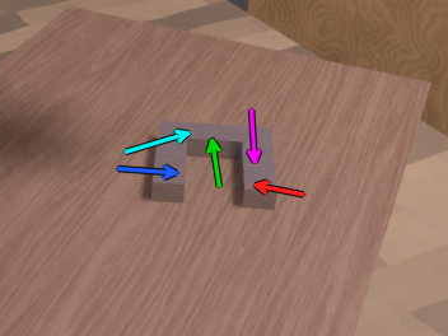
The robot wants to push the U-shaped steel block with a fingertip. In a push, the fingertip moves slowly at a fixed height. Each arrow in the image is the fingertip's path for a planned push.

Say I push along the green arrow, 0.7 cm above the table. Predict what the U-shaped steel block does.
It slides along with almost no turn.

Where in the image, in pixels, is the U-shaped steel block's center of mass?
(213, 158)

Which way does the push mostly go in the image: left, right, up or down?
up
